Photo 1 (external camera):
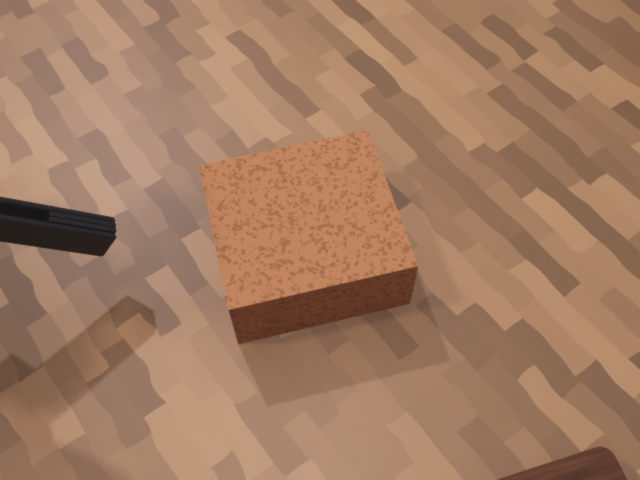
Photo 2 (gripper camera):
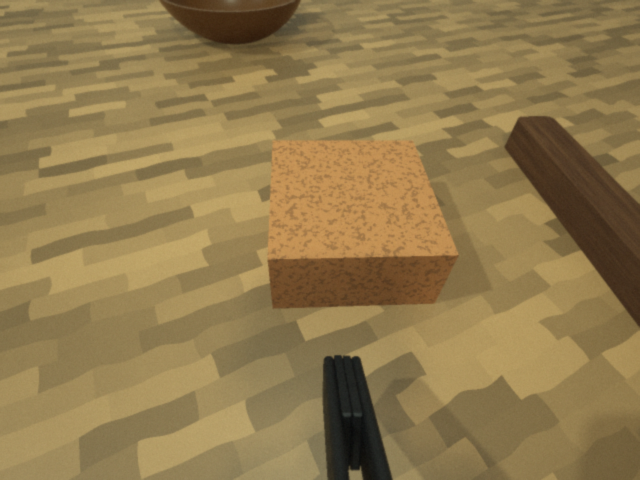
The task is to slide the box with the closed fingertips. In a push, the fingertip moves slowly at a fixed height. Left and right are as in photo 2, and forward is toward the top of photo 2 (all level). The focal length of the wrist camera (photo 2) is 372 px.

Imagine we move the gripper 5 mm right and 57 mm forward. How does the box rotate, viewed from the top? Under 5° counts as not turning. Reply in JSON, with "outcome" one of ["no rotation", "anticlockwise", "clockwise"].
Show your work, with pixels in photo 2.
The push goes from (341, 378) to (347, 242).
In photo 2, it goes mostly up.
The center of mass is at (348, 217). Projected to the push's height, it's at (351, 199).
The push's line passes through the center of mass.
Pushing up, through the center of mass, slides it with almost no turn.
Answer: {"outcome": "no rotation"}
